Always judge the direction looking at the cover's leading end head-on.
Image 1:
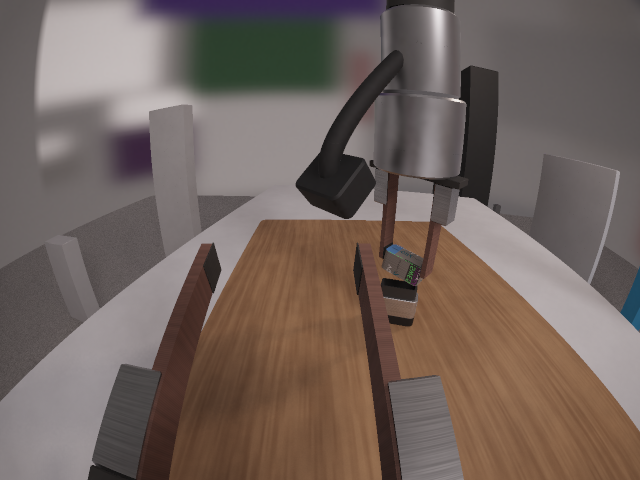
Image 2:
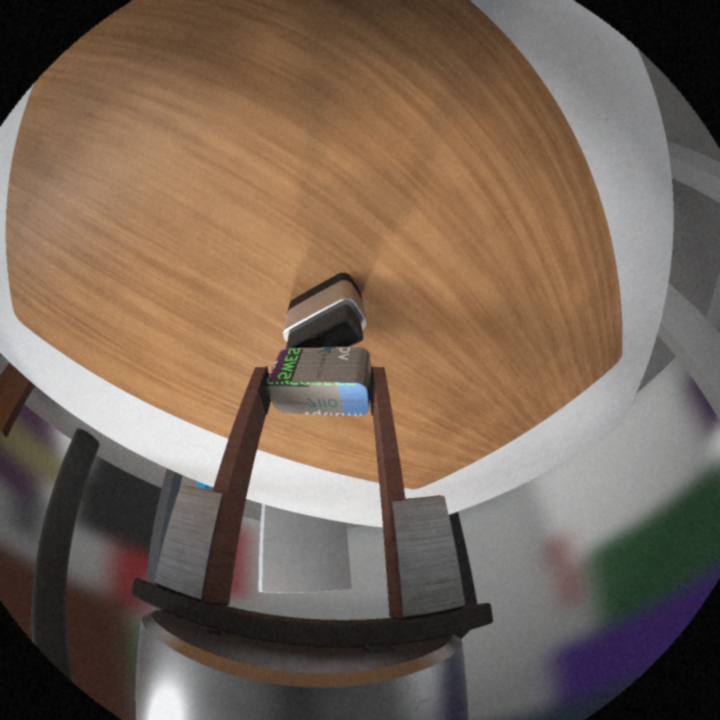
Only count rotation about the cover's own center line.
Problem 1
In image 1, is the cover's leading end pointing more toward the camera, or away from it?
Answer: Away
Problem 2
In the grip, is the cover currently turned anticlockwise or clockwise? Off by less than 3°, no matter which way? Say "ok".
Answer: Clockwise
